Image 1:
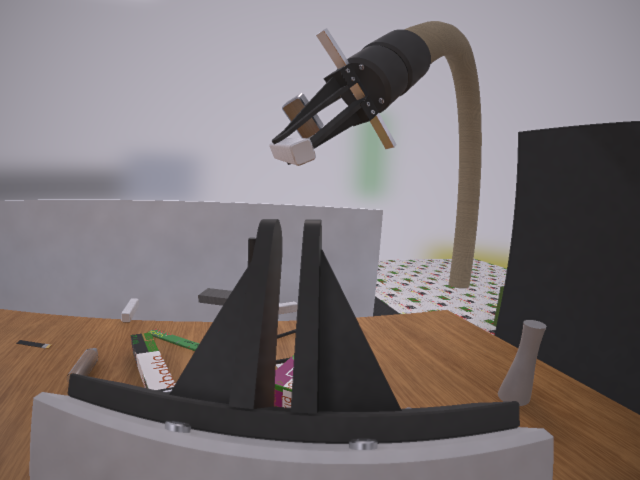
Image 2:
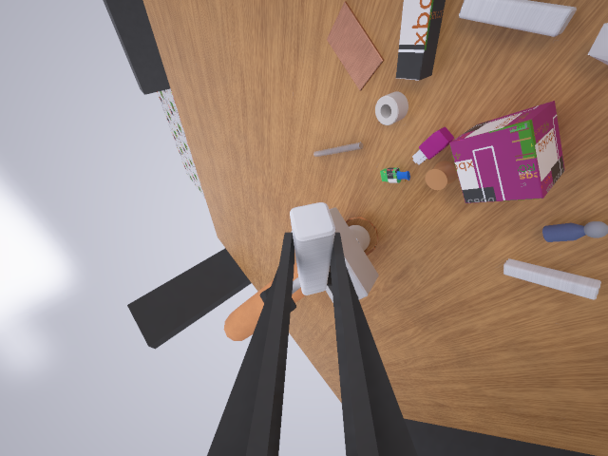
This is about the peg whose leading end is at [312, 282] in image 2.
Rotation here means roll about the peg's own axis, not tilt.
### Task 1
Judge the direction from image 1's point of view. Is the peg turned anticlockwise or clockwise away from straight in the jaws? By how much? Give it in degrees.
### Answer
Clockwise, 14°
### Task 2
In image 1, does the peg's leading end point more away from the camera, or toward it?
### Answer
Toward
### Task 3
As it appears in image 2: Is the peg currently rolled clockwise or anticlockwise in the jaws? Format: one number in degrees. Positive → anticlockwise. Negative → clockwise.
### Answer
14
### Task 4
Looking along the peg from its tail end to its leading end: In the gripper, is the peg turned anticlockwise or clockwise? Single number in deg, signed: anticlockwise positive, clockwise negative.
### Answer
14
